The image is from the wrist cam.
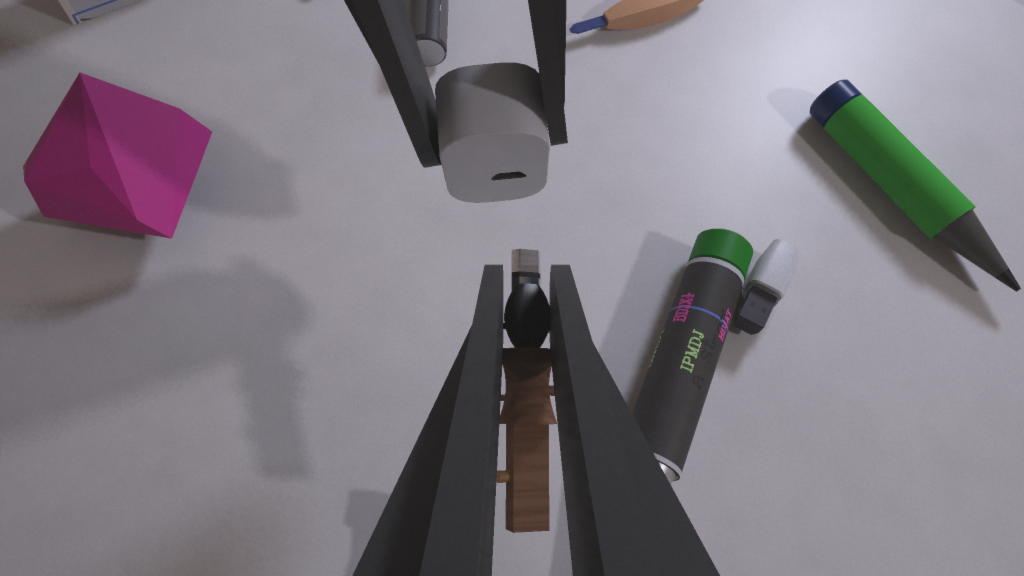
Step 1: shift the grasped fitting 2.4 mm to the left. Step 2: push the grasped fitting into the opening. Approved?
No. Tilt the grasped fitting's rear end 5.9° to the right and 7.4° nearer to the camera, pivoting on its tip. Turn it 21.1° anticlockwise, as seen from its rear end. Then make that move, and guide it straight in.
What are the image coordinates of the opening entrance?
x=508, y=175
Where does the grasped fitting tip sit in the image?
x=527, y=250
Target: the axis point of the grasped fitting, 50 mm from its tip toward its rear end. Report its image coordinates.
x=527, y=489
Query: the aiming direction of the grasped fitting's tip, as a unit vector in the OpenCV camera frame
[0.01, -0.99, 0.16]
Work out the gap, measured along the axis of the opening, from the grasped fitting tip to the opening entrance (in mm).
17.9 mm
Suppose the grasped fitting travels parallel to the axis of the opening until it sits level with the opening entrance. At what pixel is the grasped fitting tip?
x=519, y=174
